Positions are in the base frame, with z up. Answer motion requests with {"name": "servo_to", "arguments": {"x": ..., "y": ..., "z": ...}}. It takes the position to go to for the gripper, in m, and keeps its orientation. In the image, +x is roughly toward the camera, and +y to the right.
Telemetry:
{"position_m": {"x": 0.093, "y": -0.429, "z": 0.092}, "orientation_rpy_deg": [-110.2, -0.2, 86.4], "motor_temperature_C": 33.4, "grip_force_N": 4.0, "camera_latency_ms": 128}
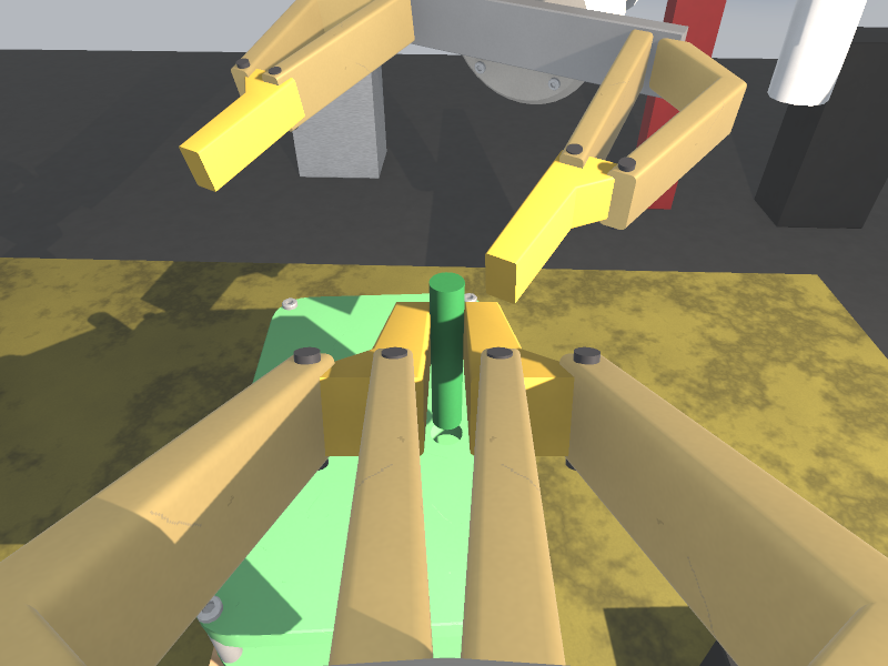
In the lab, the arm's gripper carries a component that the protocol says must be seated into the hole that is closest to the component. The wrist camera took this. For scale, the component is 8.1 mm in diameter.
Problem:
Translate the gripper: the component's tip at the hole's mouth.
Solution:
{"name": "servo_to", "arguments": {"x": 0.093, "y": -0.429, "z": 0.086}}

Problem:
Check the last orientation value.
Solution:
[-110.2, -0.2, 86.4]

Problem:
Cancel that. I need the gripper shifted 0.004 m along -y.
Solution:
{"name": "servo_to", "arguments": {"x": 0.093, "y": -0.433, "z": 0.092}}
